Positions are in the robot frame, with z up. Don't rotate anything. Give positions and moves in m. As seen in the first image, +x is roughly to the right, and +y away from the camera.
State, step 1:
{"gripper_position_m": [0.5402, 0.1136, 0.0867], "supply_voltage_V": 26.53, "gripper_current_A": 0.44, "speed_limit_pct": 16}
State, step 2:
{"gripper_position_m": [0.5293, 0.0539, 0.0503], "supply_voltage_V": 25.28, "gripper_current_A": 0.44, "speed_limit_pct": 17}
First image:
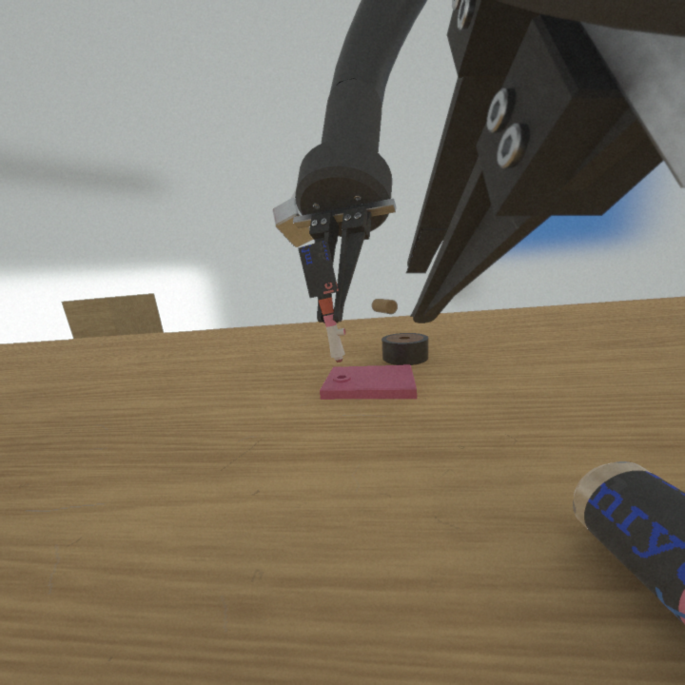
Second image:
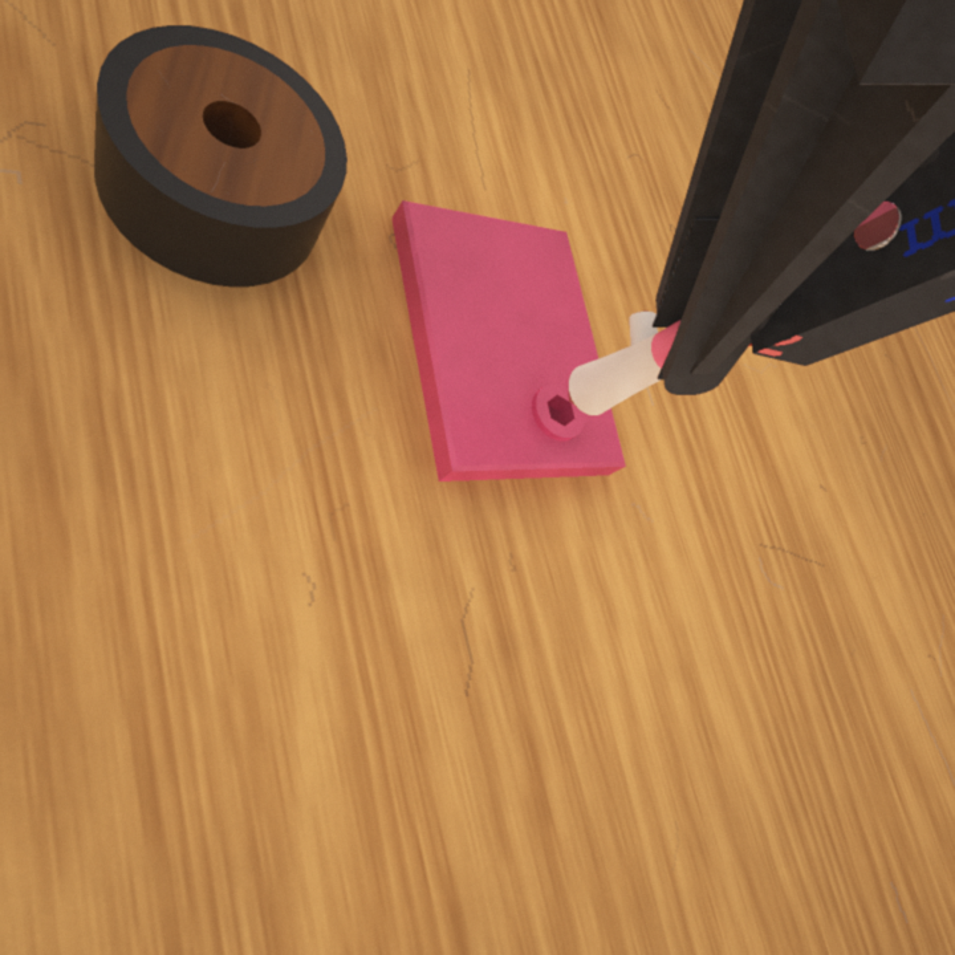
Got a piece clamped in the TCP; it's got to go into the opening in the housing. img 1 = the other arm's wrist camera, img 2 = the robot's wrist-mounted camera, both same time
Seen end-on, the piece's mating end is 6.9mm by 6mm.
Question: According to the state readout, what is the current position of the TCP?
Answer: [0.5293, 0.0539, 0.0503]
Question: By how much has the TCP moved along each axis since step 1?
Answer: [-0.0109, -0.0597, -0.0364]
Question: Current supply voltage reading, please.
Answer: 25.28 V
